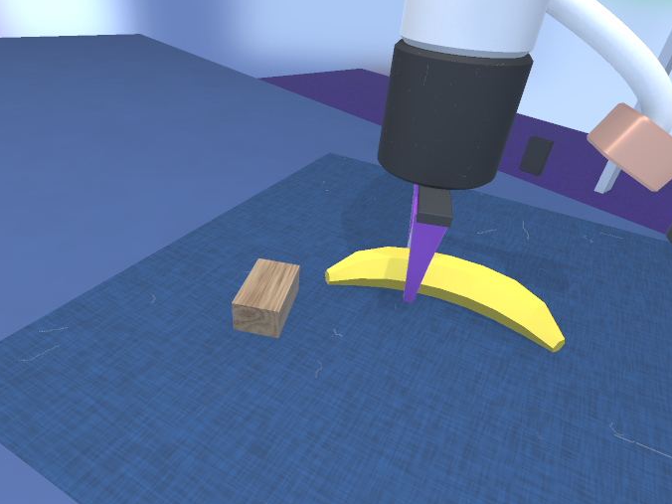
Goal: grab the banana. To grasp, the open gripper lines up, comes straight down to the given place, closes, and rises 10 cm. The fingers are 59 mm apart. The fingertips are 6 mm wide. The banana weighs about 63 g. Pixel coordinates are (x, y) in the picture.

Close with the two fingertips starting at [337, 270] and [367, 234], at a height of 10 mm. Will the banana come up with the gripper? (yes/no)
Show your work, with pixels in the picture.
Way in: a finger hits the banana at [340, 268].
Answer: no
